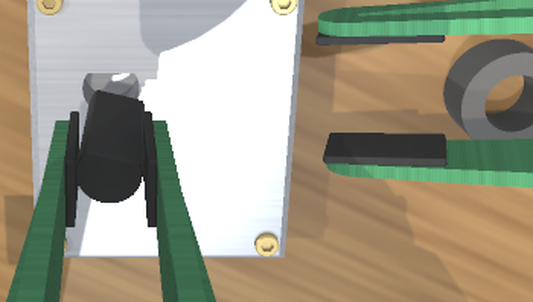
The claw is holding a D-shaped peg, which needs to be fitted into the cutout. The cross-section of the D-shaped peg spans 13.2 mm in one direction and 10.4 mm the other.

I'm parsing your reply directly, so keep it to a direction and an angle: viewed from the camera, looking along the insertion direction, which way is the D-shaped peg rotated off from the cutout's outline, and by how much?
clockwise 13°
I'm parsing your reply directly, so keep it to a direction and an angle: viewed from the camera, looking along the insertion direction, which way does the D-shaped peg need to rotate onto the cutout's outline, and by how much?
counterclockwise 13°
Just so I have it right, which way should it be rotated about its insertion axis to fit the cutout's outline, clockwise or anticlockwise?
Anticlockwise
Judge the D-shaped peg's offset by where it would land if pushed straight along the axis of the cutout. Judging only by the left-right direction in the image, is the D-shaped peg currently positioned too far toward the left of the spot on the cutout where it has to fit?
No
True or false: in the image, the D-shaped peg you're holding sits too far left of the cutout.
False
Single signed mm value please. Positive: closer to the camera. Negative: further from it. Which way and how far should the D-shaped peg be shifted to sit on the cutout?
2.0
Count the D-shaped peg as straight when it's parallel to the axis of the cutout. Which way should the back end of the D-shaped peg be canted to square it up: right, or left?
It should be canted right.
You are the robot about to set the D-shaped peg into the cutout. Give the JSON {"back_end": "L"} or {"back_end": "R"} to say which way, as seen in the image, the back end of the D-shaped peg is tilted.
{"back_end": "L"}
